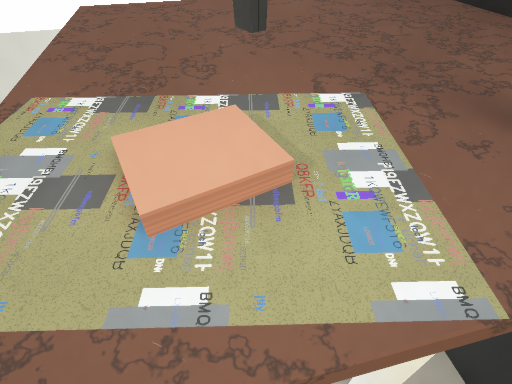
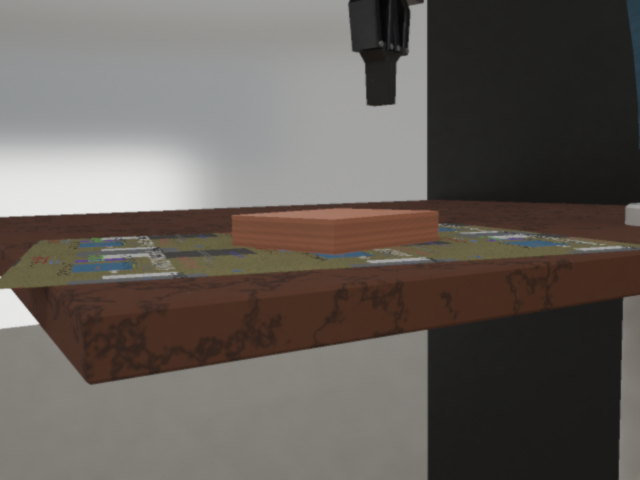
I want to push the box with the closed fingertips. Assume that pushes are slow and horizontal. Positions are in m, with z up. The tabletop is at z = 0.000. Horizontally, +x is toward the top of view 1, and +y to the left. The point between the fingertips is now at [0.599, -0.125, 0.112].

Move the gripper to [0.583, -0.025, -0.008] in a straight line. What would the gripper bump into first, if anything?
The box
